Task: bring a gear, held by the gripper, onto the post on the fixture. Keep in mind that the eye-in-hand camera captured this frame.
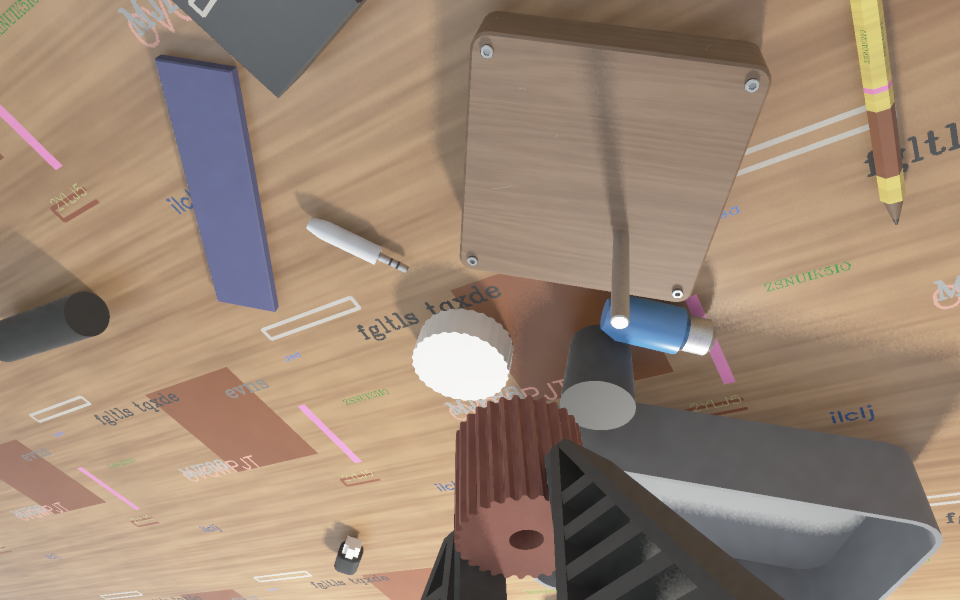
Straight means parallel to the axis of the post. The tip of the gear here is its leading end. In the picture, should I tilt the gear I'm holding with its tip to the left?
No
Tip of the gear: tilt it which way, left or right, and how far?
11° to the right
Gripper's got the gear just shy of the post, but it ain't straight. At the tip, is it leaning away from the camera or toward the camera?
Away
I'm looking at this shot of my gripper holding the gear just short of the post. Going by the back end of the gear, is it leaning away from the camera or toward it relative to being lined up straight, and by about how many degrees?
Toward the camera, 4°
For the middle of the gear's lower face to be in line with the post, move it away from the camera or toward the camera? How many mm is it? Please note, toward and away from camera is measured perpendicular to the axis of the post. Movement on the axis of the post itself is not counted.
22.9 mm away
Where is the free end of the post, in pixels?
(619, 322)
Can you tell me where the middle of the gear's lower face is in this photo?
(517, 439)
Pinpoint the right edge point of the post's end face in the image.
(629, 323)
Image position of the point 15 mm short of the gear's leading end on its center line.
(523, 500)
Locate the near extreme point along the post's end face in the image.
(620, 315)
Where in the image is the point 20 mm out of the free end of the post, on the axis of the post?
(618, 371)
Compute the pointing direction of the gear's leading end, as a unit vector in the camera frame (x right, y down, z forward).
[-0.02, -0.60, 0.80]
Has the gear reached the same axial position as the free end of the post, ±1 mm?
no
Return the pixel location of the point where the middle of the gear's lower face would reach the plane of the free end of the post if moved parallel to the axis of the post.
(547, 257)
